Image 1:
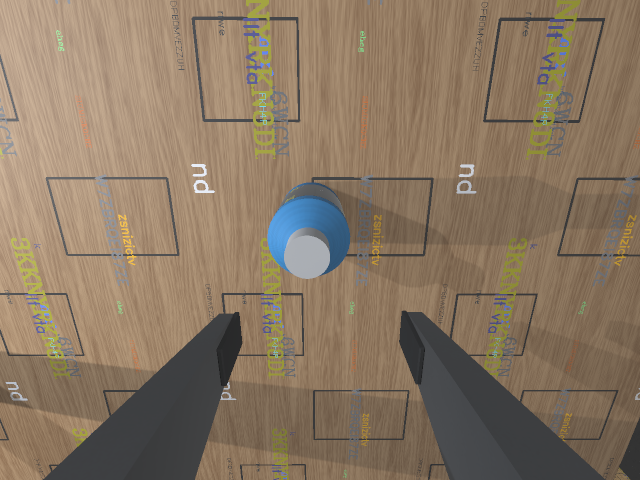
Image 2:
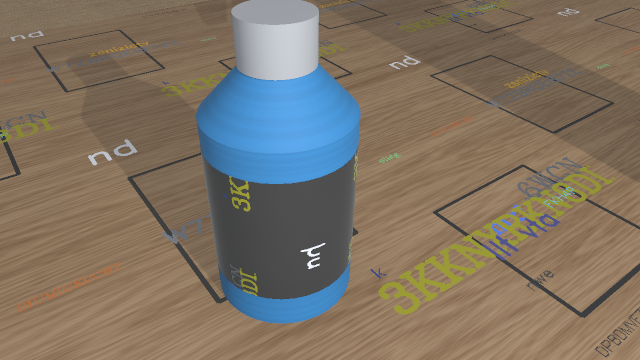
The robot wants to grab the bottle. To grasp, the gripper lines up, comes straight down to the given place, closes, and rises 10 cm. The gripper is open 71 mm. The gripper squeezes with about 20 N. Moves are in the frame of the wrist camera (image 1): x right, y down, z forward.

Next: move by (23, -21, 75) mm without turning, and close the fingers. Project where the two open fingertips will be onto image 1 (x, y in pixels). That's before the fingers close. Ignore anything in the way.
(302, 265) and (405, 264)

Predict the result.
A finger hits the bottle on the way in.

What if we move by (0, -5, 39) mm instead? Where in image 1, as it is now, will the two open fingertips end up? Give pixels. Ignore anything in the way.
(258, 299) and (382, 298)
